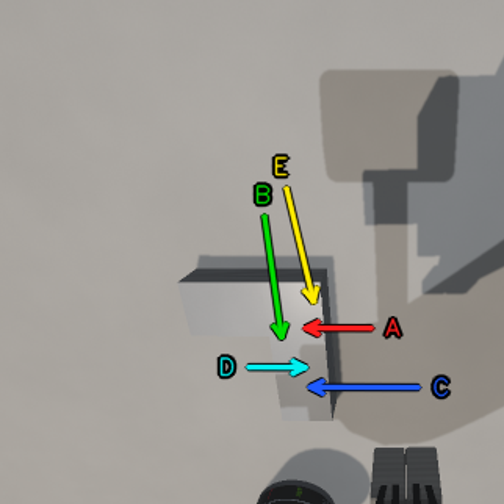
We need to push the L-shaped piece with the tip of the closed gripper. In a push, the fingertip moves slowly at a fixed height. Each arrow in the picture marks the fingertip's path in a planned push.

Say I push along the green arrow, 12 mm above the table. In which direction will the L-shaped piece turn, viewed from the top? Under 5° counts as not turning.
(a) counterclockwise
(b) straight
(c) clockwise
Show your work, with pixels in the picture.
The push goes from (264, 216) to (281, 337).
In the picture, it goes mostly down.
The center of mass is at (281, 333).
The push's line passes through the center of mass.
Pushing down, through the center of mass, slides it with almost no turn.
Answer: b
